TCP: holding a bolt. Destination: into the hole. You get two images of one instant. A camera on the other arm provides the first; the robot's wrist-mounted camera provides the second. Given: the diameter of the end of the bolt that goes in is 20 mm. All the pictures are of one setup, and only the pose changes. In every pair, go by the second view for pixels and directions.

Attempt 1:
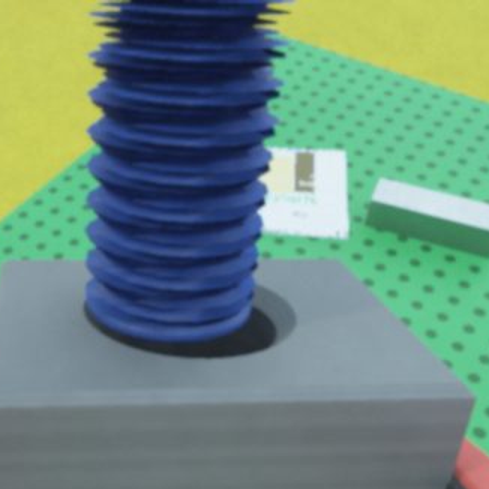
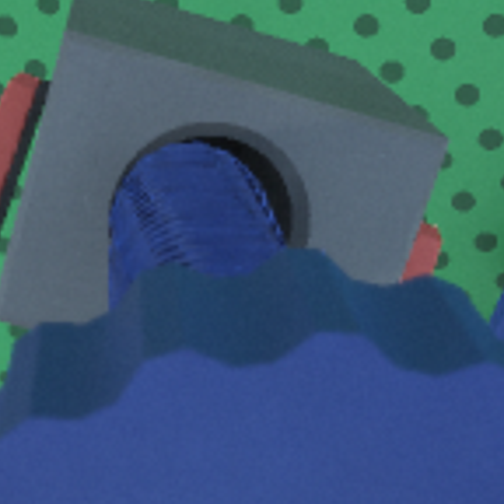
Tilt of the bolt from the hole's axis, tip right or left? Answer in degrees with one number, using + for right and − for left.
-0.1
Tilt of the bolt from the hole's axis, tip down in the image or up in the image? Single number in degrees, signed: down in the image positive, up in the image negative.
-1.3
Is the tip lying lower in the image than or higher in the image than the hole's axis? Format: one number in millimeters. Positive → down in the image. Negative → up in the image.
0
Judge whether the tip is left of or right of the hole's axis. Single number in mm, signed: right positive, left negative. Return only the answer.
-3
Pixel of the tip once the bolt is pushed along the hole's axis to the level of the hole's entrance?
(188, 220)

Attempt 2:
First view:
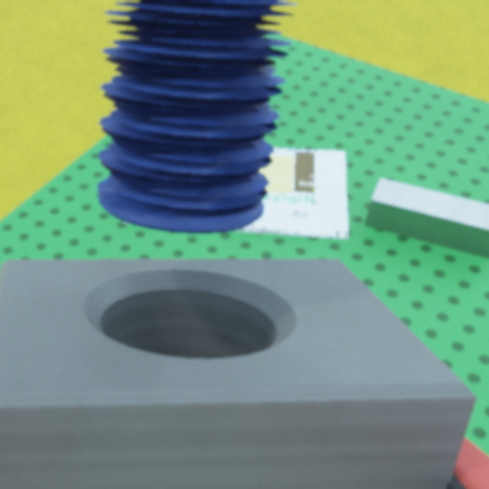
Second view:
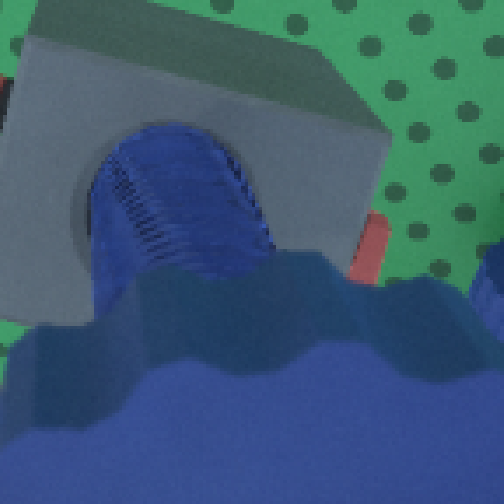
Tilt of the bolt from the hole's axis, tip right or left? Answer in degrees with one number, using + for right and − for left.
-1.2
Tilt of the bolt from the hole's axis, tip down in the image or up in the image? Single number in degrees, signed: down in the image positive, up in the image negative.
-1.2
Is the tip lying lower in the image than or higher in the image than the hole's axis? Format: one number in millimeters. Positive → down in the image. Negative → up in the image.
-4
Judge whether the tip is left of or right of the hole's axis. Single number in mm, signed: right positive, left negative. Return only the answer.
0
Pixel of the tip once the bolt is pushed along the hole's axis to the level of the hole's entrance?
(166, 184)

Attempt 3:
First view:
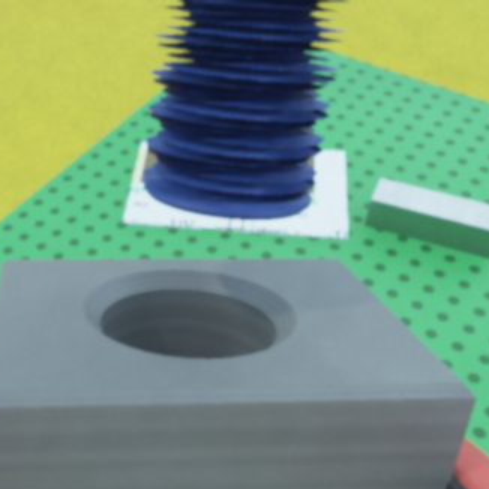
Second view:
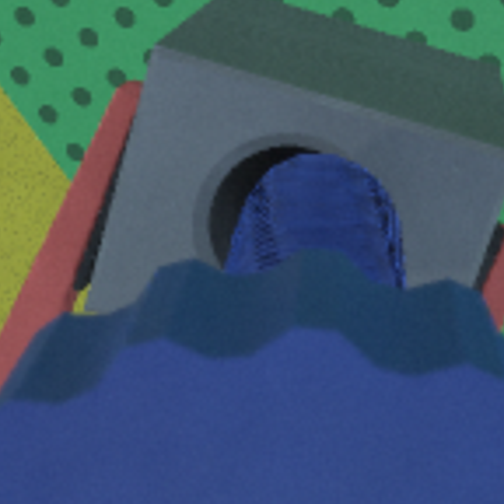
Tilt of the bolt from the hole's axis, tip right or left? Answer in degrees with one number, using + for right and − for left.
-2.6
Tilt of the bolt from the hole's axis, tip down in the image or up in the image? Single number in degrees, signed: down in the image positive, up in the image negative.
0.1
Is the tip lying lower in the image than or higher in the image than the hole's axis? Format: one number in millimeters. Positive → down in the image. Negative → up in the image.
-3
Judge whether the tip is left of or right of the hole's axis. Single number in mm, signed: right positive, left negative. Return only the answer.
5
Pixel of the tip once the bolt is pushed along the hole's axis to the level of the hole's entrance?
(324, 210)
